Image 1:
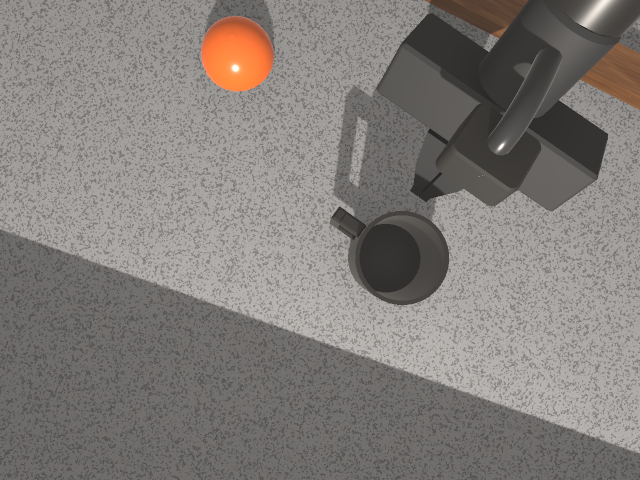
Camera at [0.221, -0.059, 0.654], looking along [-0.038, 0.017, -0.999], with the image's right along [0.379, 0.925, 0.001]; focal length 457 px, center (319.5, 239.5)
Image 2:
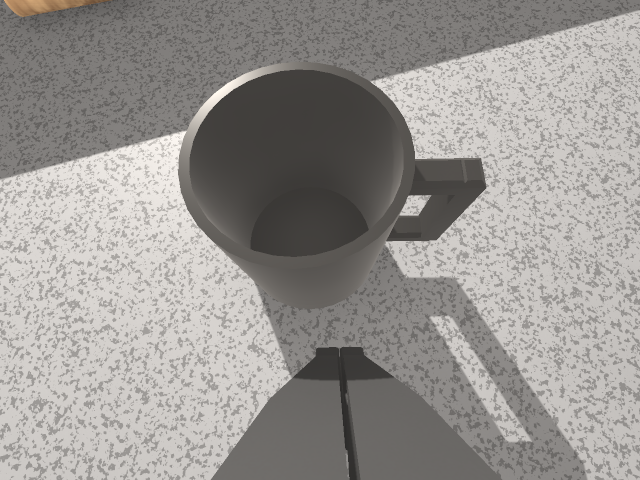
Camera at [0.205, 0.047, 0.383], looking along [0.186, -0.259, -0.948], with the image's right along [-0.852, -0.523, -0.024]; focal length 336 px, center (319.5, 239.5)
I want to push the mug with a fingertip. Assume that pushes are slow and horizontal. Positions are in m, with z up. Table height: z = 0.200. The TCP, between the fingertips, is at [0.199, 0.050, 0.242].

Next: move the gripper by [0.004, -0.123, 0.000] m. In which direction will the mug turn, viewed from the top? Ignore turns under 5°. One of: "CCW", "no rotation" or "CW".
CCW

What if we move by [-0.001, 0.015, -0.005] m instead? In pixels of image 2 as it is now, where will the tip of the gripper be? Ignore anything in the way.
[321, 400]
